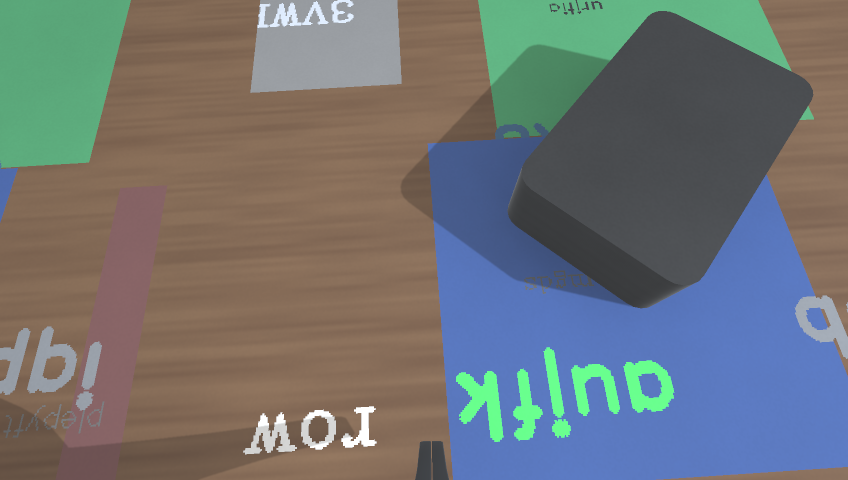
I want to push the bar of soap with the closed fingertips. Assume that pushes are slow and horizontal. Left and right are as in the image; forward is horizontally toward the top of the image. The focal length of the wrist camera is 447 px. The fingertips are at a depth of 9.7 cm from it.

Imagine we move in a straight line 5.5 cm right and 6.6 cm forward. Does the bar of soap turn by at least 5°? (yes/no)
no

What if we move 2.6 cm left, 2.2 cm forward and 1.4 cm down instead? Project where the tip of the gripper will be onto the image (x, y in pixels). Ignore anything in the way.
(332, 353)

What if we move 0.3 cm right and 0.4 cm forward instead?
(446, 430)

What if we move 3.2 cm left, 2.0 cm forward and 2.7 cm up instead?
(255, 332)

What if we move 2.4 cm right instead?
(542, 448)

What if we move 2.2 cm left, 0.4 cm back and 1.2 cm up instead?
(317, 473)

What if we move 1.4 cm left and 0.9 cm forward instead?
(371, 402)

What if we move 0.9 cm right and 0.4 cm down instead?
(470, 447)
